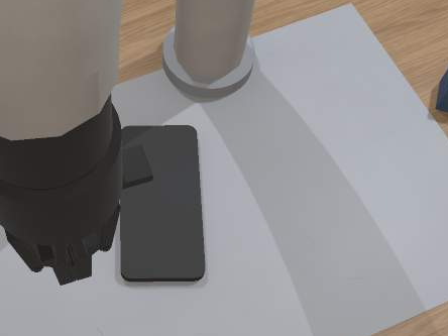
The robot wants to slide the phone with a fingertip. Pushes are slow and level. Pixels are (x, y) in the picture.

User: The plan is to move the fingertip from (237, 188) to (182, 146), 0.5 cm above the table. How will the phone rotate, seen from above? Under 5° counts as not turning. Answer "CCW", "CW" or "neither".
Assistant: CCW
